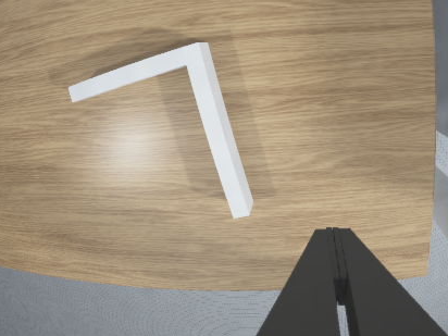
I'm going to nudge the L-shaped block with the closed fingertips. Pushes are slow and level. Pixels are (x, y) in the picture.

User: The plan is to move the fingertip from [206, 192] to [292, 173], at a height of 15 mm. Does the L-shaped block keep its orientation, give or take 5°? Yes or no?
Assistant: No
